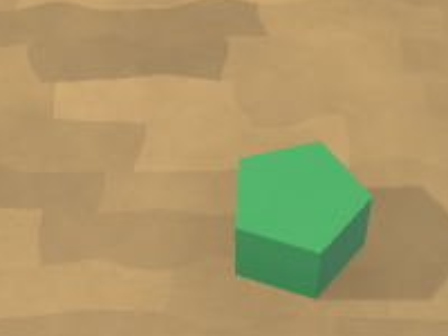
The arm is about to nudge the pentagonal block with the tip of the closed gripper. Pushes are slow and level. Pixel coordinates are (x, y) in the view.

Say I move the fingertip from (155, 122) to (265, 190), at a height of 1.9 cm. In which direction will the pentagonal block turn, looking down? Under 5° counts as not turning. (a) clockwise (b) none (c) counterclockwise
b
